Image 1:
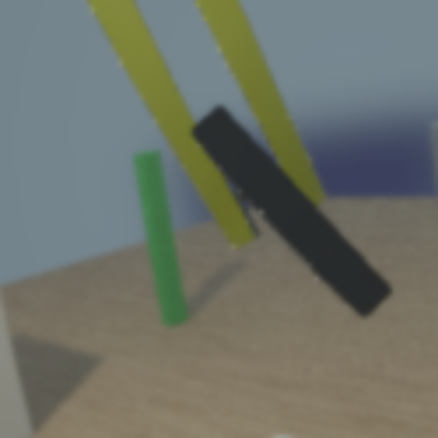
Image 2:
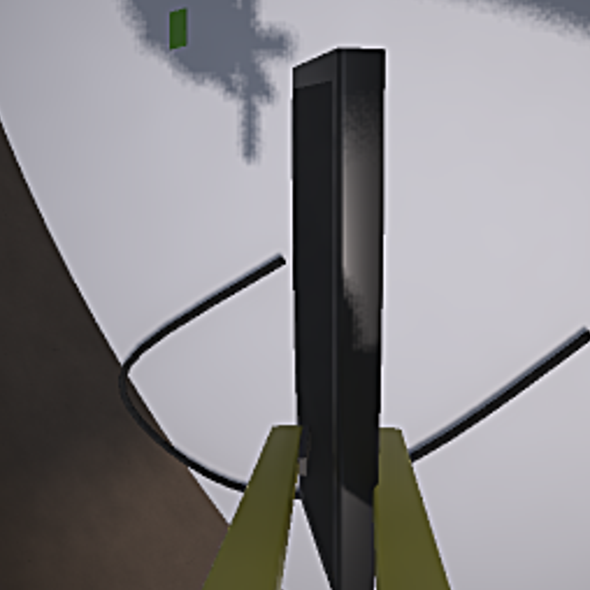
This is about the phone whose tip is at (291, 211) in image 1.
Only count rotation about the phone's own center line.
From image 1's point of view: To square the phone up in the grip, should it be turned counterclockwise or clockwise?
Clockwise
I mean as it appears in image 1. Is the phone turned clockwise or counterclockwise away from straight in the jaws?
Counterclockwise
